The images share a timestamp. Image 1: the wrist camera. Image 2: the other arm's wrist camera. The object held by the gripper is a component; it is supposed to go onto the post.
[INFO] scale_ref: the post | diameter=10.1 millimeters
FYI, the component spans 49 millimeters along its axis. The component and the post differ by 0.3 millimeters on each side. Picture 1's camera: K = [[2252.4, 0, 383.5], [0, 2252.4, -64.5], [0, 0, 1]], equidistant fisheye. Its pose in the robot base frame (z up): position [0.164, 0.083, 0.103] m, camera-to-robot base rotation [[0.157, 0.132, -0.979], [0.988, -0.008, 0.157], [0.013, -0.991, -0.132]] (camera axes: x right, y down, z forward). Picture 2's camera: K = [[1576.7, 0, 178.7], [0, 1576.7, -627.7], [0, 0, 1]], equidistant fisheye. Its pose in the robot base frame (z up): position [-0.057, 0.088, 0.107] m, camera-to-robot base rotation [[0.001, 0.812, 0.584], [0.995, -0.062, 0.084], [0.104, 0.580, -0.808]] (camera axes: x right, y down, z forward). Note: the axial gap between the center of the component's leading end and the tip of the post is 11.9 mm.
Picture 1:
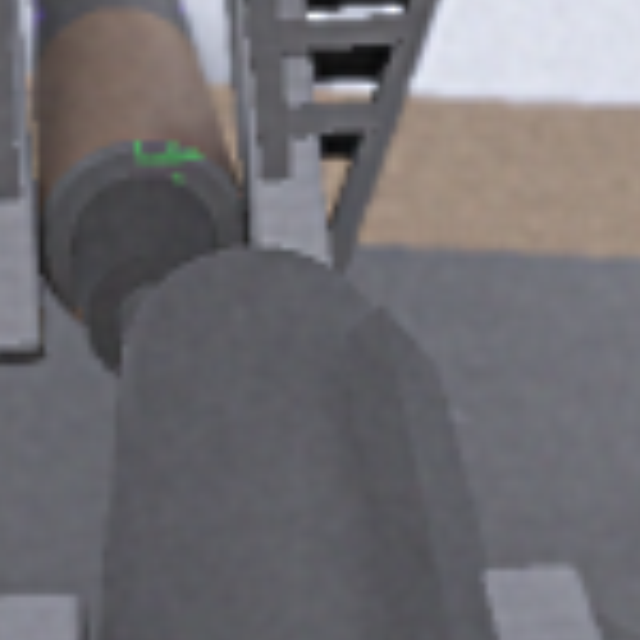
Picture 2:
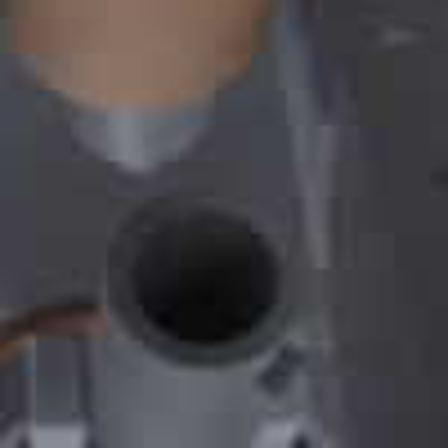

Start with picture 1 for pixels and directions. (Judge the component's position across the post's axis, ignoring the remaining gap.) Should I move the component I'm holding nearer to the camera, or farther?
I should move it farther.
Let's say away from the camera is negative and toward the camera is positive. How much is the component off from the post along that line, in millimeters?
+5 mm
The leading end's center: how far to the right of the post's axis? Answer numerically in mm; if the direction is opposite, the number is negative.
+5
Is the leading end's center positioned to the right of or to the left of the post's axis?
Right
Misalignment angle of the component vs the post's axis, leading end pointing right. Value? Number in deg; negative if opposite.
+5
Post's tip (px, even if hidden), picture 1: (167, 379)
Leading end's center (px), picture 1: (255, 370)
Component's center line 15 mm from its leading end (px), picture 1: (262, 494)
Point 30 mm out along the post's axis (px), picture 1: (211, 629)
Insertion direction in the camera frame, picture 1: [-0.16, -0.20, 0.97]
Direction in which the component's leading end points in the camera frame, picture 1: [-0.08, -0.21, 0.98]
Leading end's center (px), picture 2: (205, 276)
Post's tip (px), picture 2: (140, 153)
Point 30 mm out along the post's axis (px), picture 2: (146, 283)
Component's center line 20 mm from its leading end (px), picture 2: (180, 346)
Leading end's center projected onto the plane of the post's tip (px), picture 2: (209, 223)
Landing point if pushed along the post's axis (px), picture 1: (234, 291)
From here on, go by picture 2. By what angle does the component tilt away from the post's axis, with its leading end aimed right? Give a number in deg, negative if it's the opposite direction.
+5
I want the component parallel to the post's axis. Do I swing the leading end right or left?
Left
